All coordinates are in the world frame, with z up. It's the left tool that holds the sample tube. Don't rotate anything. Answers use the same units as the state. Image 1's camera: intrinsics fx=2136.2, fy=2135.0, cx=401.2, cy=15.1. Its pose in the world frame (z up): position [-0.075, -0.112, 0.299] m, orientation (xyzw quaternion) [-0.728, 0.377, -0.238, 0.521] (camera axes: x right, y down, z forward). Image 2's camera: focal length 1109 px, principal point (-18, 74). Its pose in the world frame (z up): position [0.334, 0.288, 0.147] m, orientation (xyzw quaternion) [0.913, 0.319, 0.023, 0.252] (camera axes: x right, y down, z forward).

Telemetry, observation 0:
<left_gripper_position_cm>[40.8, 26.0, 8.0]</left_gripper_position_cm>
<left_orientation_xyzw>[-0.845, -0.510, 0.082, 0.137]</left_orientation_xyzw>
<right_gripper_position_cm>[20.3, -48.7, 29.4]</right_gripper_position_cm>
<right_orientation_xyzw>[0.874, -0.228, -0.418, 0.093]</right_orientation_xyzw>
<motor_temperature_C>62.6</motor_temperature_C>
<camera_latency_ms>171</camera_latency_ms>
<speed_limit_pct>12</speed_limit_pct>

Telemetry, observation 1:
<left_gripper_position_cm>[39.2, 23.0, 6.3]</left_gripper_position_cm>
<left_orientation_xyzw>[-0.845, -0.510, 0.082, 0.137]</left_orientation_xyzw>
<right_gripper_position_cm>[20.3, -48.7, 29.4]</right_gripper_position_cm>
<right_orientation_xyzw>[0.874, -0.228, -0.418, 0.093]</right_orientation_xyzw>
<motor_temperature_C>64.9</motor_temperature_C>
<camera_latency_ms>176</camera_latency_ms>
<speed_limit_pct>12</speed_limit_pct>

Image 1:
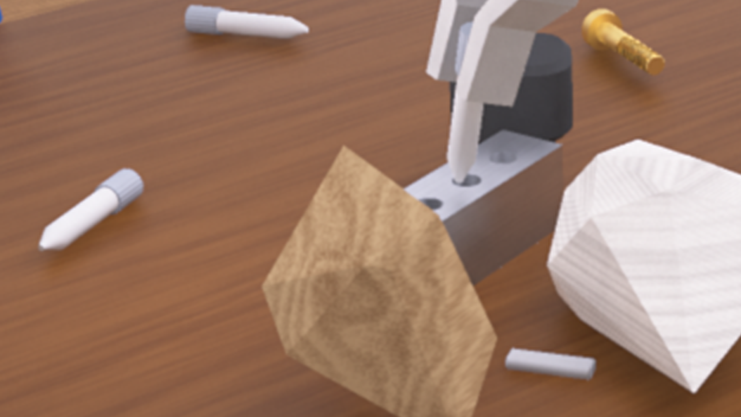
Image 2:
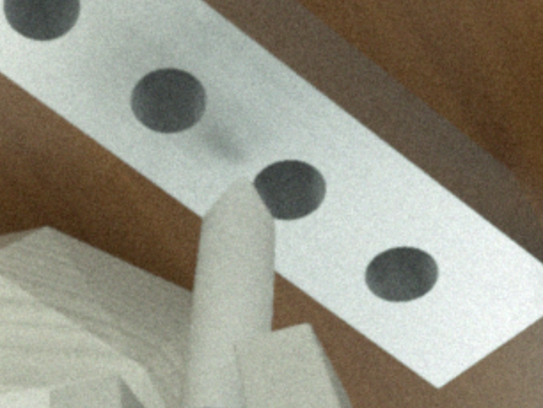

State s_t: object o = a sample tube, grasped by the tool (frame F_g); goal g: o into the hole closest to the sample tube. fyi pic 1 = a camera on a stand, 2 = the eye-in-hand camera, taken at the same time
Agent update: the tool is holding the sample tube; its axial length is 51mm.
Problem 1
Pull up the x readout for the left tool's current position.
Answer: 39.2 cm
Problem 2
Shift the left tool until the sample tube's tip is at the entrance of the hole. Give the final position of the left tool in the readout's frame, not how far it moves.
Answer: [39.8, 23.2, 6.0]
